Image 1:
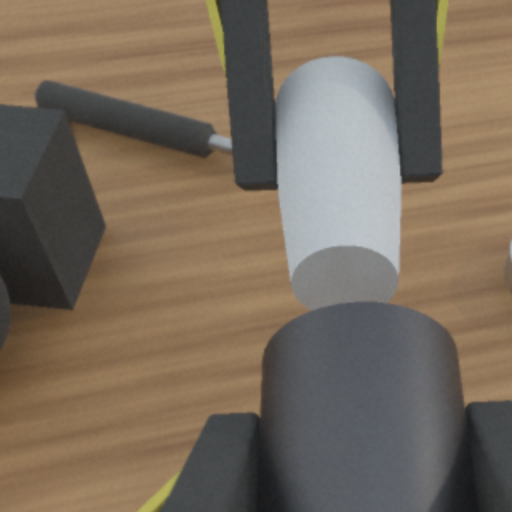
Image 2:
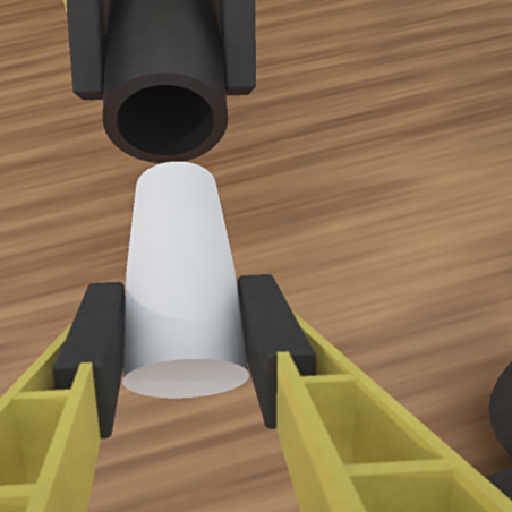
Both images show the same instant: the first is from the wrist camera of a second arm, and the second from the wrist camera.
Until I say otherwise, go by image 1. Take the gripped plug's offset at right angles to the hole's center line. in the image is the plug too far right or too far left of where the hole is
too far left

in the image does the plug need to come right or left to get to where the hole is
right

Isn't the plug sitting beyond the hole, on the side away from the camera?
Yes
